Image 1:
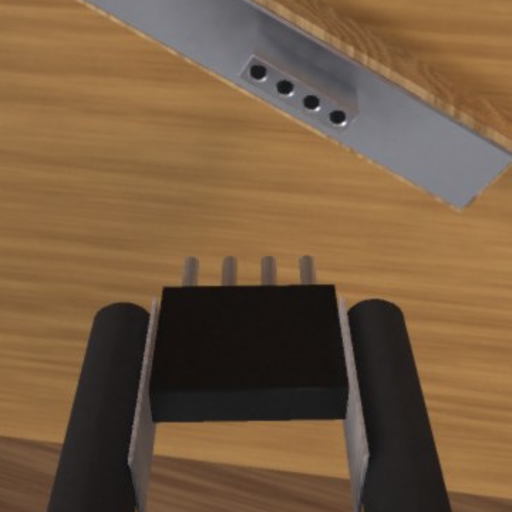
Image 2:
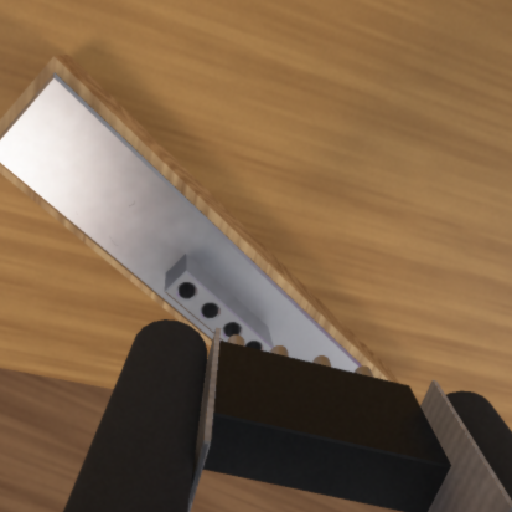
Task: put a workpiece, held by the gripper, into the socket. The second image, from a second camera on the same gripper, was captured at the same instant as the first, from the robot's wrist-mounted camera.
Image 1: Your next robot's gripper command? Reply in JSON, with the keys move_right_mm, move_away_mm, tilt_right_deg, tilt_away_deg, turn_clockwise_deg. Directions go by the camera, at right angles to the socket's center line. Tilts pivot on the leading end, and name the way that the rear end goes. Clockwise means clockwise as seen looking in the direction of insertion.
{"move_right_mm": 7.4, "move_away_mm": -15.8, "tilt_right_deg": -6, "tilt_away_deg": -1, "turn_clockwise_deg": 31}
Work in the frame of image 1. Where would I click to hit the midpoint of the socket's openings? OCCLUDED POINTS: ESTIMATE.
(298, 96)
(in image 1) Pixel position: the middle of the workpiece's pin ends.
(249, 261)
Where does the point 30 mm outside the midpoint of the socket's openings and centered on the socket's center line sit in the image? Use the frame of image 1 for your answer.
(293, 177)
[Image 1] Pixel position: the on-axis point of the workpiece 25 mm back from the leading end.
(249, 380)
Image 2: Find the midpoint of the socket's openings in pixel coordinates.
(221, 321)
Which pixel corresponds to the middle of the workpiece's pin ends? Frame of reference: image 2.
(300, 358)
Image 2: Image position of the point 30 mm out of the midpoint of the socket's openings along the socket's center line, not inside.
(230, 390)
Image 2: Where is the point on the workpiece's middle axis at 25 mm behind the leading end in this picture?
(317, 446)
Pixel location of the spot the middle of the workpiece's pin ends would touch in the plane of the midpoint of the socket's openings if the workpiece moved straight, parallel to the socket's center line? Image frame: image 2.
(269, 273)
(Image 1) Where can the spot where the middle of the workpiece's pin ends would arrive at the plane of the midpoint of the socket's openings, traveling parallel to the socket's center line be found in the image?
(264, 142)
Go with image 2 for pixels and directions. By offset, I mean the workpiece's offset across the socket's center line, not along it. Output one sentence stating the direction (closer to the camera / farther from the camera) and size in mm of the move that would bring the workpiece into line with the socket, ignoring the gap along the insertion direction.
Move it 10 mm farther from the camera.
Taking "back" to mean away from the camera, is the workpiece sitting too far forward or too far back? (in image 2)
too far forward
